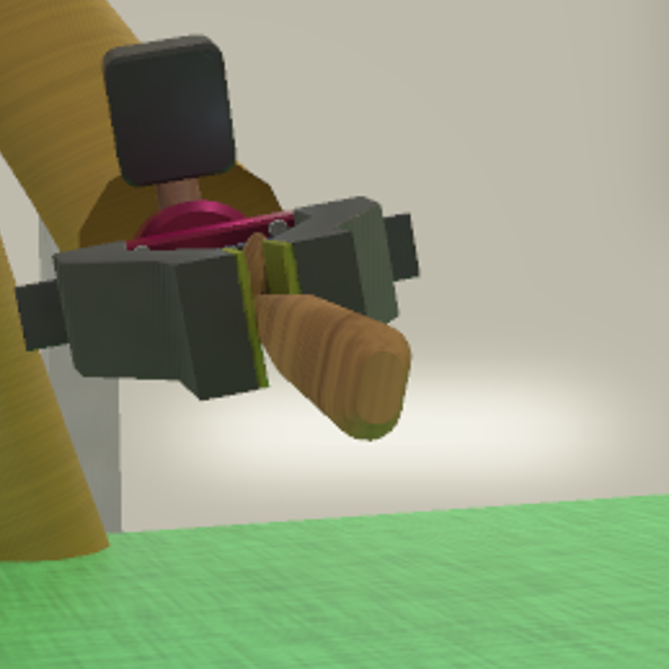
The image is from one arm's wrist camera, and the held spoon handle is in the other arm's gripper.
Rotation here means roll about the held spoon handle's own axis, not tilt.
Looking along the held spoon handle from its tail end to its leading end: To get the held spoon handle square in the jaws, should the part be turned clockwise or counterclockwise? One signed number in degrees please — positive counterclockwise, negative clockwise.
-21
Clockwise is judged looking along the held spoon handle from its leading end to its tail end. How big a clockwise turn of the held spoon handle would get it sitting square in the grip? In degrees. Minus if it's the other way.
-21
